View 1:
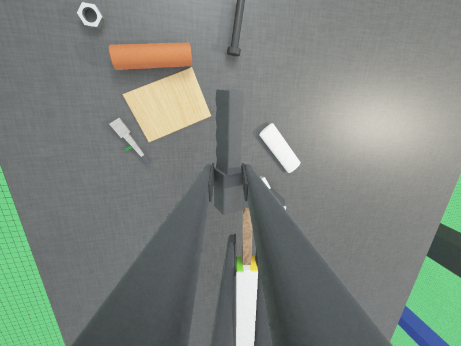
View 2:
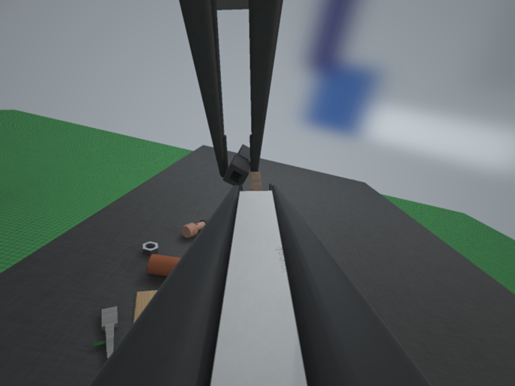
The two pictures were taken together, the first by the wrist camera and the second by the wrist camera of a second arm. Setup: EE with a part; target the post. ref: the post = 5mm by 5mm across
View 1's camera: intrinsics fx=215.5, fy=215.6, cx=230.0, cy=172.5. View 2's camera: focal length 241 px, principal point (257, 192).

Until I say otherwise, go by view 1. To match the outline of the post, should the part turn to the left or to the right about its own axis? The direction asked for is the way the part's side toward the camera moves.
left

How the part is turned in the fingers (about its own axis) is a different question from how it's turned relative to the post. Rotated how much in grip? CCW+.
+30°

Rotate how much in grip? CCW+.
-30°

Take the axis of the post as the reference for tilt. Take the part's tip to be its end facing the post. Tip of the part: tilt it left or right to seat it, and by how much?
Right by 2°

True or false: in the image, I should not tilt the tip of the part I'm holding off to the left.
True

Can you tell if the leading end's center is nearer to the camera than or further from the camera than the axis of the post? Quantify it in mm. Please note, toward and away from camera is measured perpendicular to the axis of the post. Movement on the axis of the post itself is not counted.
0 mm
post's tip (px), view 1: (247, 209)
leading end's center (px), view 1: (227, 207)
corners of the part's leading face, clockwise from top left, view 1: (213, 205), (230, 200), (241, 210), (223, 216)
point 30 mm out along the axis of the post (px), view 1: (249, 154)
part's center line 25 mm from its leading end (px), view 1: (228, 163)
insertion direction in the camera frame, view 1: [0.01, 0.92, 0.38]
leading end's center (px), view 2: (235, 176)
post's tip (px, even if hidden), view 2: (255, 175)
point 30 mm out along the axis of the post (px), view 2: (255, 161)
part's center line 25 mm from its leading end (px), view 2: (239, 164)
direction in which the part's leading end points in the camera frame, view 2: [-0.02, 0.38, -0.92]
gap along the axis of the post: 1 mm
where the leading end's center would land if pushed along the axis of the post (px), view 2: (235, 177)
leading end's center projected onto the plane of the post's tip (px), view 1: (227, 208)

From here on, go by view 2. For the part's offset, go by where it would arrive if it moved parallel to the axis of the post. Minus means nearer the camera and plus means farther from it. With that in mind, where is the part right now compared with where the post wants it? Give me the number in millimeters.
+2 mm

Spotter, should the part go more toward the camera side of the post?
Yes
